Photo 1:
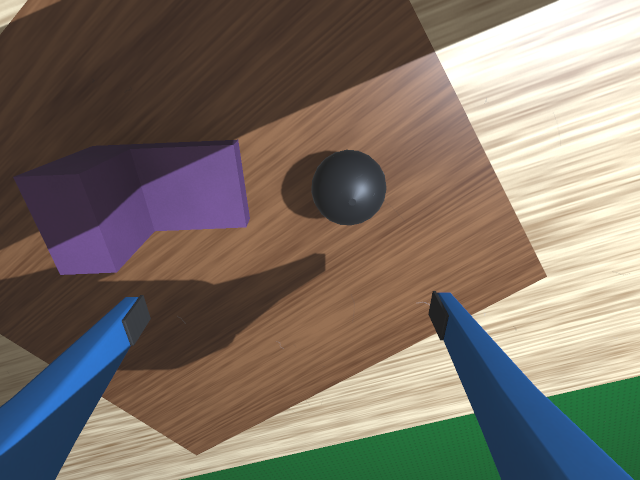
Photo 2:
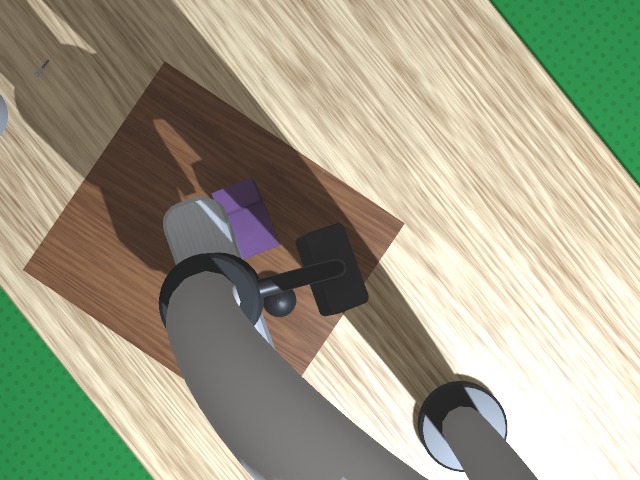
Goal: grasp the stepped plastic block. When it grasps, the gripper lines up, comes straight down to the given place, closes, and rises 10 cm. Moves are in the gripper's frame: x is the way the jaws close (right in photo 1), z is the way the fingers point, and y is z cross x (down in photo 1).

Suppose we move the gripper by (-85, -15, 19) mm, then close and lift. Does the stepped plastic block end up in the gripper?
Yes

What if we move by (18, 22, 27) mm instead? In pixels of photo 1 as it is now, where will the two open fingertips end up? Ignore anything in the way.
(220, 306) and (443, 303)

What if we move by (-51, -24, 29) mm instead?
(42, 220) and (298, 217)

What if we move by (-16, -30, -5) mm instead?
(68, 245) and (401, 240)

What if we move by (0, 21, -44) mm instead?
(101, 457) and (464, 449)
